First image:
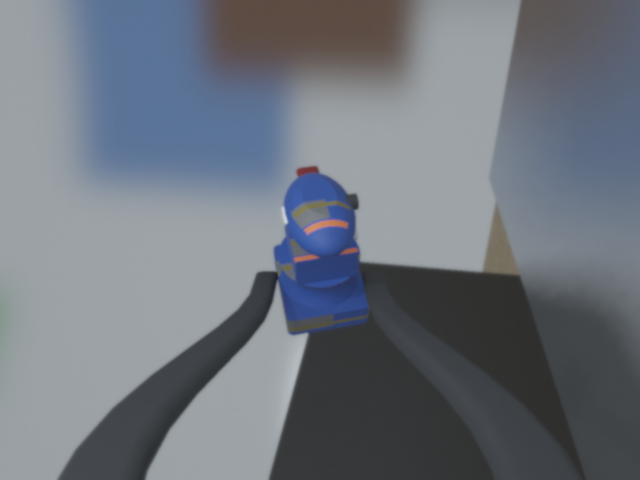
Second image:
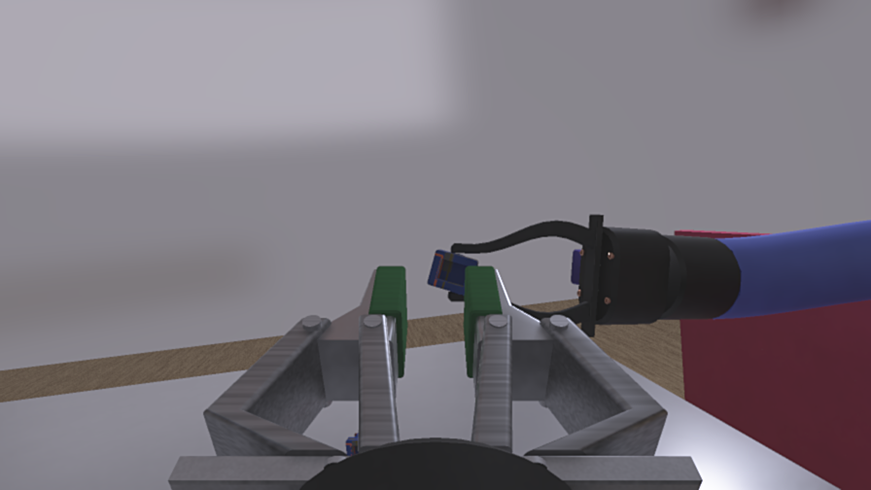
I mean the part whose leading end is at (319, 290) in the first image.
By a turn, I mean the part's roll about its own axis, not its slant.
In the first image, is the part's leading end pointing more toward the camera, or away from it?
Away
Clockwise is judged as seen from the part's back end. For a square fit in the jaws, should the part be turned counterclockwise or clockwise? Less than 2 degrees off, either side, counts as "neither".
Clockwise
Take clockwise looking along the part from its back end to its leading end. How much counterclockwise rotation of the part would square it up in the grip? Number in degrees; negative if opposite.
-12
